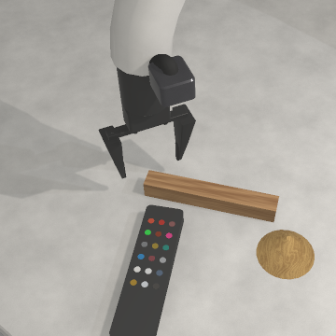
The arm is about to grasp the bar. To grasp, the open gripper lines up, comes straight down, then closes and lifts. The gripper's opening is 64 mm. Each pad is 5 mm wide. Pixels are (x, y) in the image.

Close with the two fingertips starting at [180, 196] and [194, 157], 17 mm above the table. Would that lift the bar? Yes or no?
Yes
